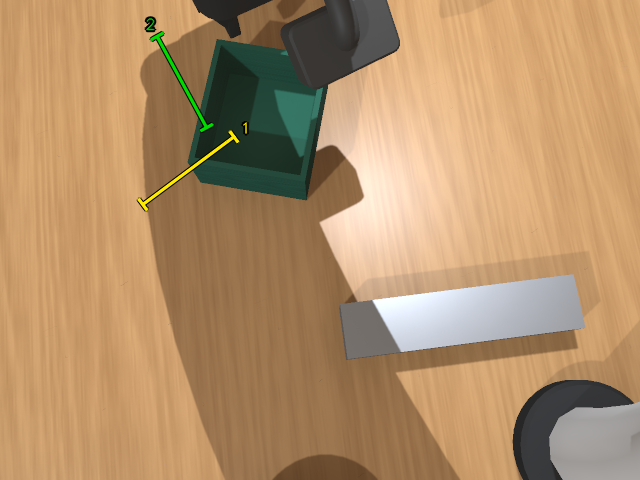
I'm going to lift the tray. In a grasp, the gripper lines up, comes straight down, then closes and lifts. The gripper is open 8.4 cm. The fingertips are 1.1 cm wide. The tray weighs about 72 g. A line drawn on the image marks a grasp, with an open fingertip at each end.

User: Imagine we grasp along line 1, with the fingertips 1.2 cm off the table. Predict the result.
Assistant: It's held firmly, and lifts cleanly.
